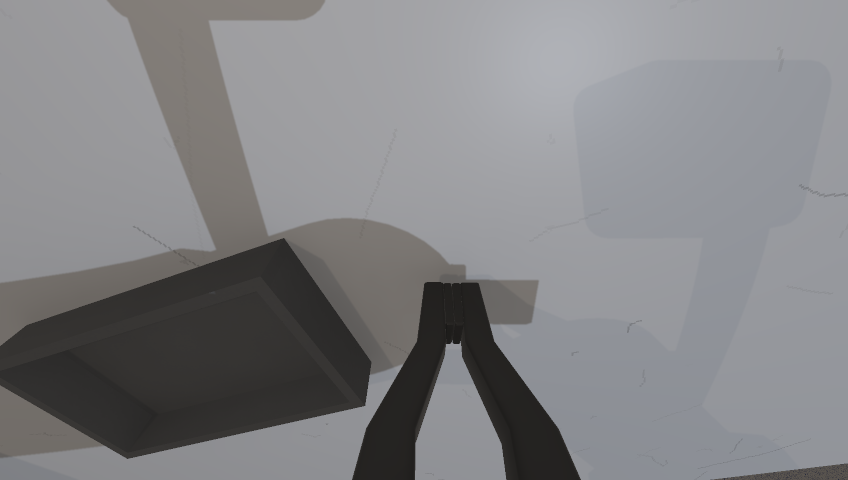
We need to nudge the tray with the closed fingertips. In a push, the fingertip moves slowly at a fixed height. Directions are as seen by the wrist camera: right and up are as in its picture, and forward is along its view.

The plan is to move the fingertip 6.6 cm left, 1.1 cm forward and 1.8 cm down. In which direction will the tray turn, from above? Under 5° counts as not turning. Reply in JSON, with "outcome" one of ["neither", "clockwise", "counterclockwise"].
{"outcome": "neither"}

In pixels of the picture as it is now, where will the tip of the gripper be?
[256, 338]
